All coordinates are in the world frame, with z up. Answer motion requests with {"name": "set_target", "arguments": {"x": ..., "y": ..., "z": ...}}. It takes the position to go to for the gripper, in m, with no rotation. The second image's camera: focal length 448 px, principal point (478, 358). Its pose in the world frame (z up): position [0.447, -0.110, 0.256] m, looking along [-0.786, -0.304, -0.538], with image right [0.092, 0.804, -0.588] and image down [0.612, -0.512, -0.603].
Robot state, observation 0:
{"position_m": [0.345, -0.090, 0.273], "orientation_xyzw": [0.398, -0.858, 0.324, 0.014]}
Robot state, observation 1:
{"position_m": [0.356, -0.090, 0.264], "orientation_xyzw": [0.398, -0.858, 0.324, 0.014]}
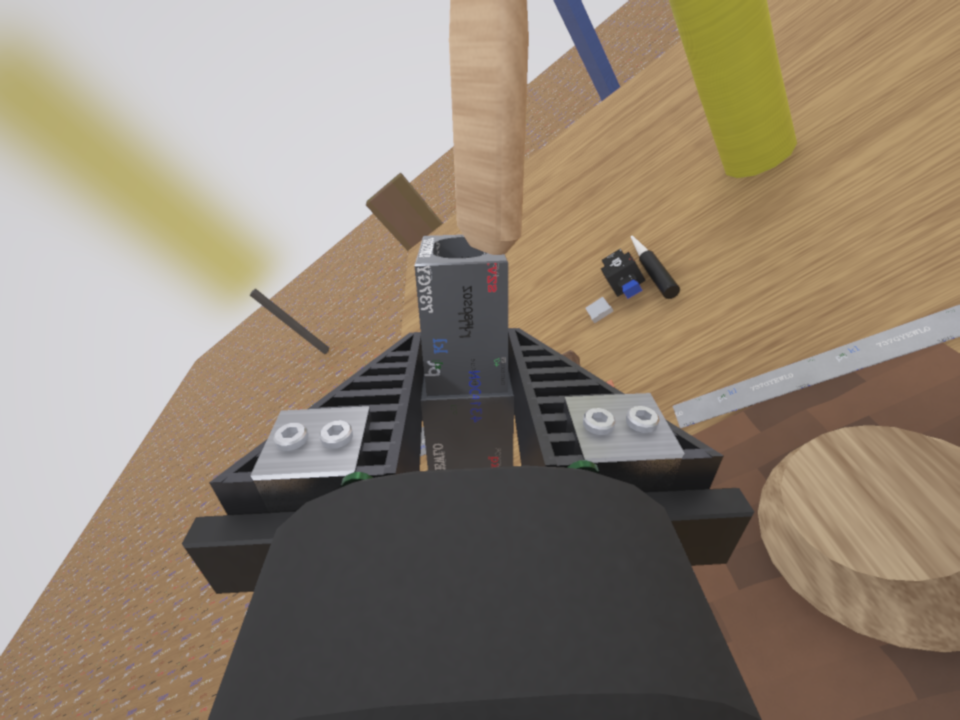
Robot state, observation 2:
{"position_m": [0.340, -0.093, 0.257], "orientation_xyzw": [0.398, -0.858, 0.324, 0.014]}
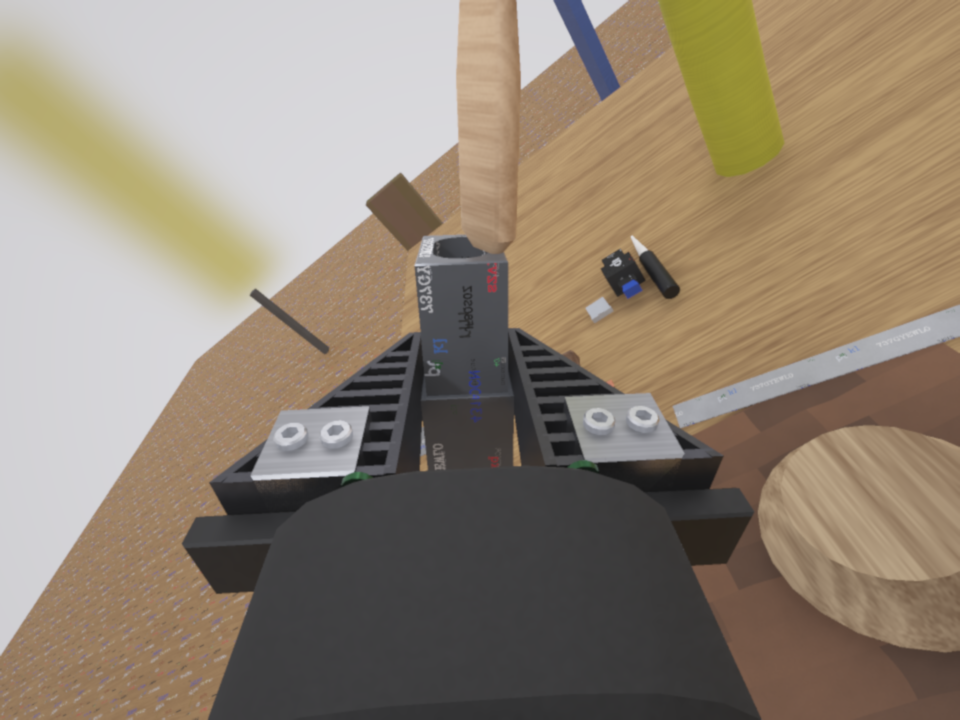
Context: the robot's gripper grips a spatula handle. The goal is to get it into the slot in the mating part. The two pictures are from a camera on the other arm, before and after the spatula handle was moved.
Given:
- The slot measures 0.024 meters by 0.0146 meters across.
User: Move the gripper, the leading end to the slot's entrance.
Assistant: {"name": "set_target", "arguments": {"x": 0.335, "y": -0.099, "z": 0.260}}

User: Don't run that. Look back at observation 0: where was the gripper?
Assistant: [0.345, -0.090, 0.273]

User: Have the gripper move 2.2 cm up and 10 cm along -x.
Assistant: {"name": "set_target", "arguments": {"x": 0.240, "y": -0.093, "z": 0.279}}

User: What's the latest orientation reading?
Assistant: [0.398, -0.858, 0.324, 0.014]
